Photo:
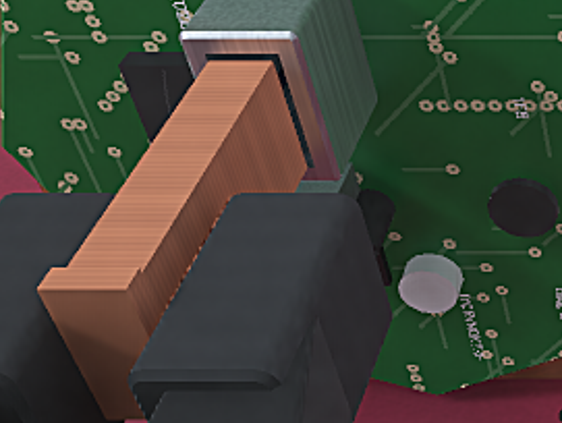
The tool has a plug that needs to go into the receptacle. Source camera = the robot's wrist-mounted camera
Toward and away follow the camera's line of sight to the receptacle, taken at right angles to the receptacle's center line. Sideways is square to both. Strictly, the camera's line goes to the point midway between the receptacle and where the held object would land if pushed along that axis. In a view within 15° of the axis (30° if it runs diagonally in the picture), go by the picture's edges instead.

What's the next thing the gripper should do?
It's lined up and straight, so guide it straight in.
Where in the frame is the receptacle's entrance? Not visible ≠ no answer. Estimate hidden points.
x=261, y=112
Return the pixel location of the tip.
x=261, y=113
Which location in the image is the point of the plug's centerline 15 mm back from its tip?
x=189, y=233
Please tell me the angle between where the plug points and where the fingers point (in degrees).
0
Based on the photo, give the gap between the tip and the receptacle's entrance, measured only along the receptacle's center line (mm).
0.1
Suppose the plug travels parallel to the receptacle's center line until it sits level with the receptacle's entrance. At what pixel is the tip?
x=261, y=112
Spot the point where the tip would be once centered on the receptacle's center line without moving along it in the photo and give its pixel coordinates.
x=261, y=113
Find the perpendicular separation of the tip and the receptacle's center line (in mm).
0.0
